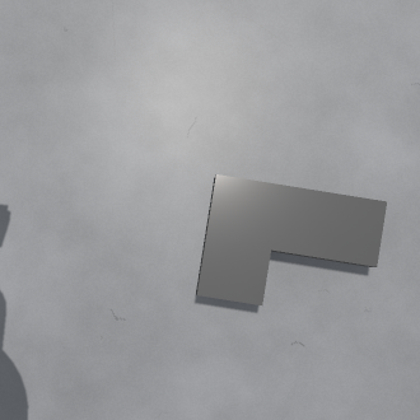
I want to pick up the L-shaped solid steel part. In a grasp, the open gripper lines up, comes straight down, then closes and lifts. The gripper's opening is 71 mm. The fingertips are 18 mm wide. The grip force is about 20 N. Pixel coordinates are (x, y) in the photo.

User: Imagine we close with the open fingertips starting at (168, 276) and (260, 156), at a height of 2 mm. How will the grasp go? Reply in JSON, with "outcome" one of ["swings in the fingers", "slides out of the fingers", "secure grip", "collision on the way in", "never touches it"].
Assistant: {"outcome": "slides out of the fingers"}
